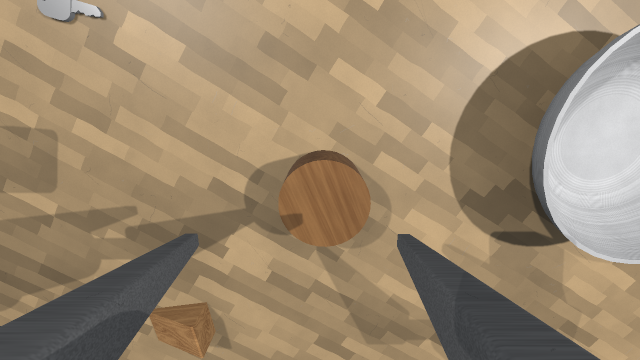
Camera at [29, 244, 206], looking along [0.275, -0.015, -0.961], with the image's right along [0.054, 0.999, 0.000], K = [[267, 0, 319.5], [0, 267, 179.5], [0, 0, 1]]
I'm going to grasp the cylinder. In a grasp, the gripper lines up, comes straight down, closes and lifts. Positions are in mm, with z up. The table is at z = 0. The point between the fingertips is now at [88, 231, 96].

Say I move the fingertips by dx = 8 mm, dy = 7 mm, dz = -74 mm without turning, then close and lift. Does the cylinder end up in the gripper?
Yes

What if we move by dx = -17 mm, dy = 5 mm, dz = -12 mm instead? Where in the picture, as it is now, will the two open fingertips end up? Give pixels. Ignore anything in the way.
[213, 195] and [402, 195]

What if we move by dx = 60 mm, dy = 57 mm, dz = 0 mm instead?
[327, 339] and [503, 339]

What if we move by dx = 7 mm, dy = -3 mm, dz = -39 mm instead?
[223, 217] and [373, 217]

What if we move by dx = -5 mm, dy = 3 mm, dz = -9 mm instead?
[210, 221] and [398, 221]

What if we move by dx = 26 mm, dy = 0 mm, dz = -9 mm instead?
[215, 276] and [391, 276]

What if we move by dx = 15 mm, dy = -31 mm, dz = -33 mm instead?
[175, 237] and [329, 237]

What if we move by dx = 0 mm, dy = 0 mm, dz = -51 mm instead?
[233, 200] and [374, 200]

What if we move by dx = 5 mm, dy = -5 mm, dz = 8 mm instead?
[180, 259] and [390, 259]
